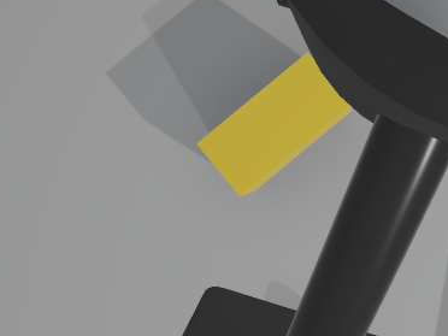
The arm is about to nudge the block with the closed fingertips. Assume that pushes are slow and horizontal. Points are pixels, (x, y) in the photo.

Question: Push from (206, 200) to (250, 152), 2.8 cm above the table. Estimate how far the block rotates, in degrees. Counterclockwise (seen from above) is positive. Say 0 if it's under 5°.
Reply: 0
